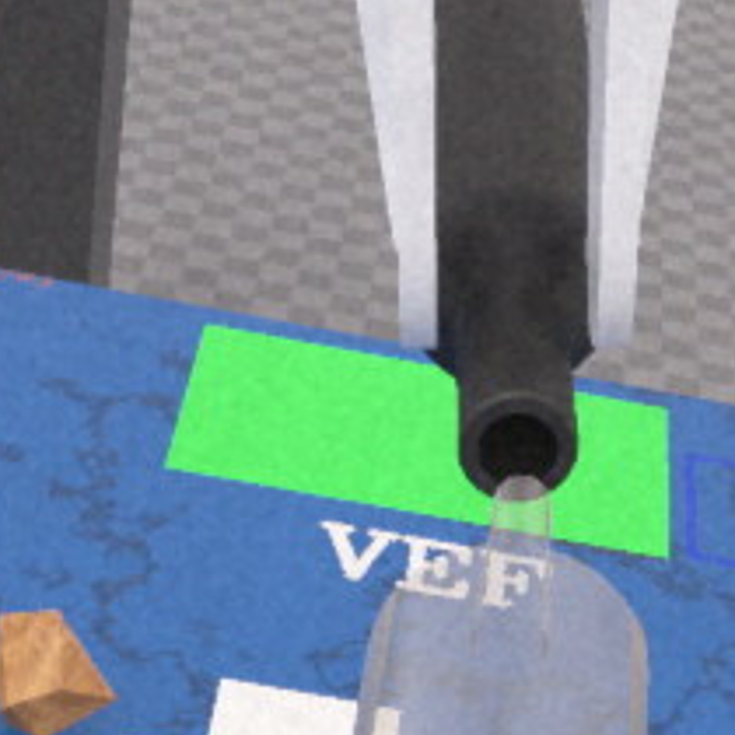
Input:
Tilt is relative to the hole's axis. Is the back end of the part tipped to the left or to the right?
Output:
left
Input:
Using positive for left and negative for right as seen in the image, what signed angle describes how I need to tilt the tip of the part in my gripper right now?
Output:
4°
